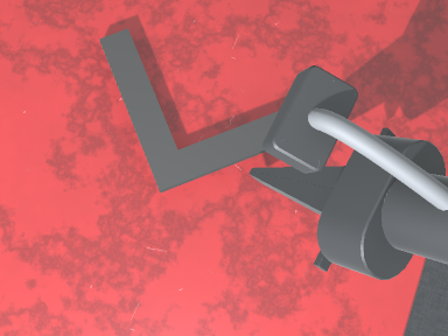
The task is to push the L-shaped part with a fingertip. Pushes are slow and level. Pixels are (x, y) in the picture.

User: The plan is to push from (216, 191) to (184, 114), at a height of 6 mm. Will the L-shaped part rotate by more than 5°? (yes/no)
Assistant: no
